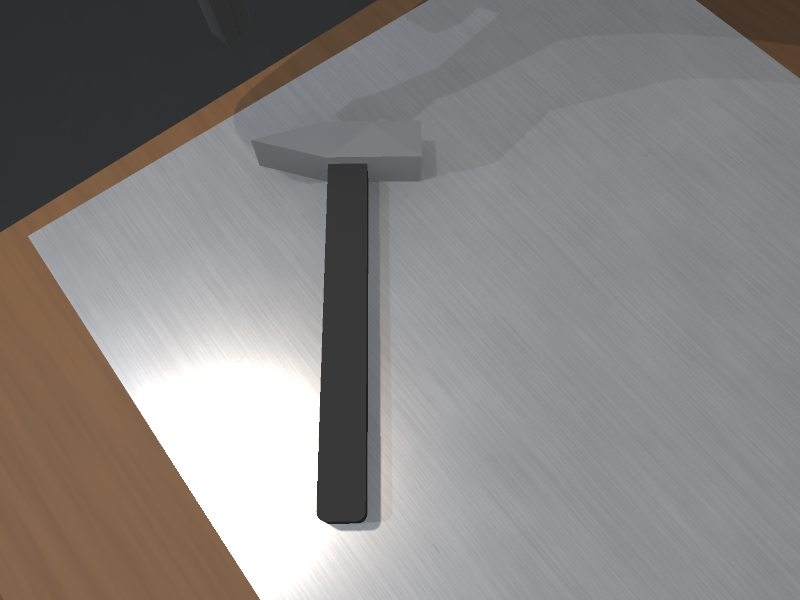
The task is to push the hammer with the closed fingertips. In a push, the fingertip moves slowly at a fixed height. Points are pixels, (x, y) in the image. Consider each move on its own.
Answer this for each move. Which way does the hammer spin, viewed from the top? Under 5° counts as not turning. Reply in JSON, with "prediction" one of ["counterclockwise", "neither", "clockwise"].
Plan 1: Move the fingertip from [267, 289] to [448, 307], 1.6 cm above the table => {"prediction": "counterclockwise"}
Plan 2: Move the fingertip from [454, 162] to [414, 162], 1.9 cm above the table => {"prediction": "neither"}
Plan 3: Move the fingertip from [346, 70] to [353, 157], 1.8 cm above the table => {"prediction": "neither"}
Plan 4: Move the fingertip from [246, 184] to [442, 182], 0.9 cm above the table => {"prediction": "counterclockwise"}
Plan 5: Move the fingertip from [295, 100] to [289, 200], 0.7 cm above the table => {"prediction": "counterclockwise"}
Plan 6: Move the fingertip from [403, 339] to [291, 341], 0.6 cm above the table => {"prediction": "clockwise"}
